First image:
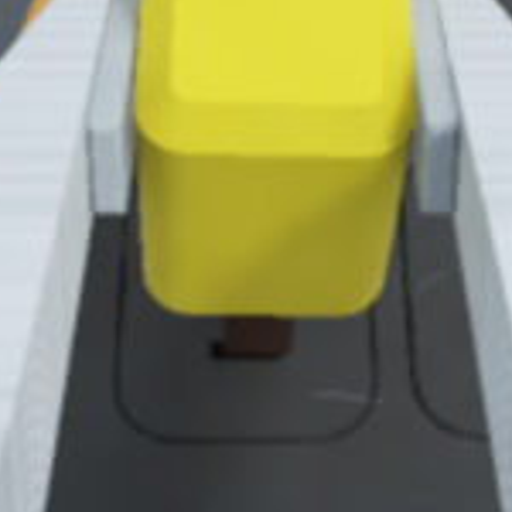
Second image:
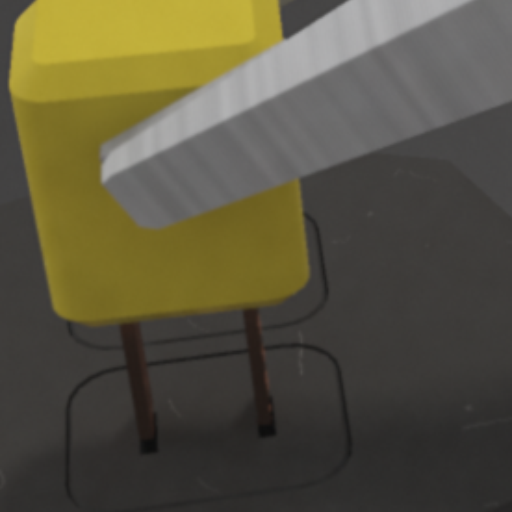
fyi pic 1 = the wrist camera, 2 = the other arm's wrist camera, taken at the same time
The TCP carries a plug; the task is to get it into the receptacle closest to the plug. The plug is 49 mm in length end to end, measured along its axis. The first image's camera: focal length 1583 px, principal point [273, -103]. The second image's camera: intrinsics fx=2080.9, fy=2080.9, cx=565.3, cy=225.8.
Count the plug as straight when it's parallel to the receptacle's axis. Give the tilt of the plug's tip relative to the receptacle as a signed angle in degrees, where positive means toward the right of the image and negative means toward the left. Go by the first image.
-2°
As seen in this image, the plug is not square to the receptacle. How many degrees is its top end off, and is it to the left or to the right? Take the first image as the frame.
2 degrees, to the right
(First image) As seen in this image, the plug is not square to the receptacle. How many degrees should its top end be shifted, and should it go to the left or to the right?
2 degrees, to the left
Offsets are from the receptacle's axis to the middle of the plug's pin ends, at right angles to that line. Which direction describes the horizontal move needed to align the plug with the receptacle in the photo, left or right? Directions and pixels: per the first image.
Left
